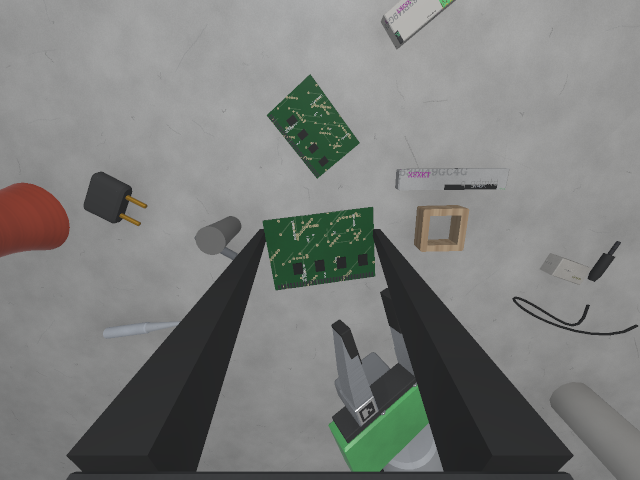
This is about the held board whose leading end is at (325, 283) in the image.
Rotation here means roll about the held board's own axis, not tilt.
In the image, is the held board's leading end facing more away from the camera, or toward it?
away
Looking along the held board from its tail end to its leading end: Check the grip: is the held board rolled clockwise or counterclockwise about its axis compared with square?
counterclockwise
